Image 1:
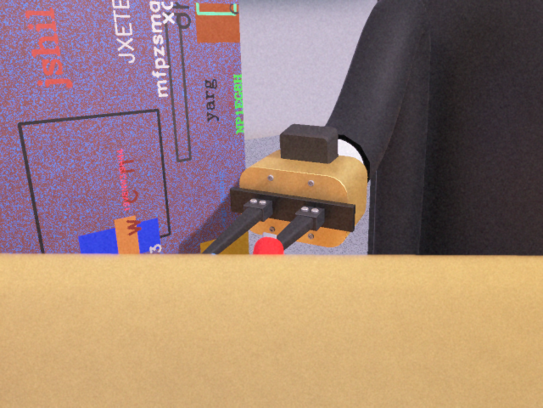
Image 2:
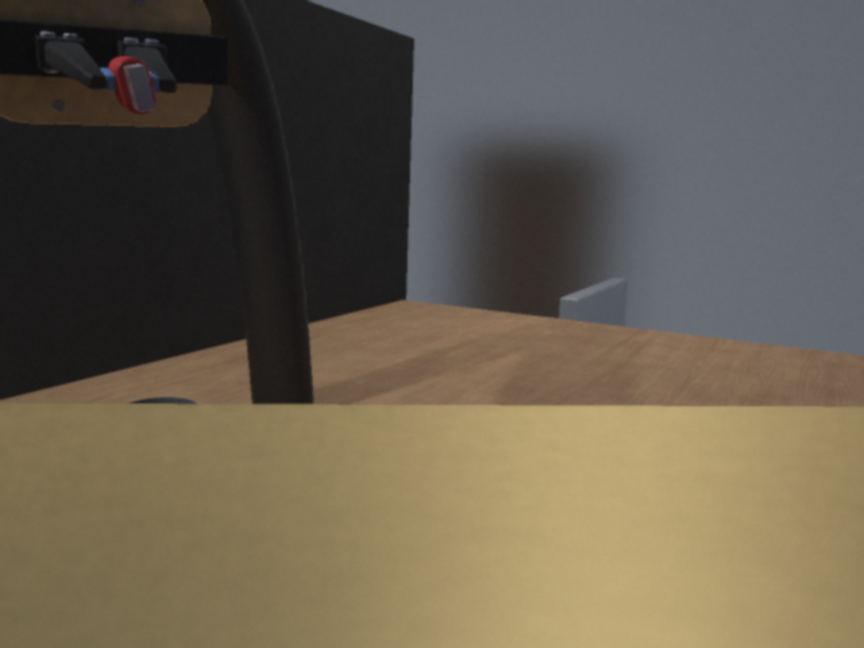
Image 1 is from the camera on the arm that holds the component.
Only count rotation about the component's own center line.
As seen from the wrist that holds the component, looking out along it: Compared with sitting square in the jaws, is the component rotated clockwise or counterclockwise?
clockwise
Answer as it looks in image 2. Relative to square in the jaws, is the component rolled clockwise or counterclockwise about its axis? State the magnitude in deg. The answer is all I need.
12° counterclockwise
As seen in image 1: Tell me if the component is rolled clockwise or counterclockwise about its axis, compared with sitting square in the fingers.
clockwise
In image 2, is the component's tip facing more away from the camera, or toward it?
toward
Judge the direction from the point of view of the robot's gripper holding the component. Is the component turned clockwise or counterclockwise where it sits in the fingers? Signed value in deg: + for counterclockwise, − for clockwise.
-12
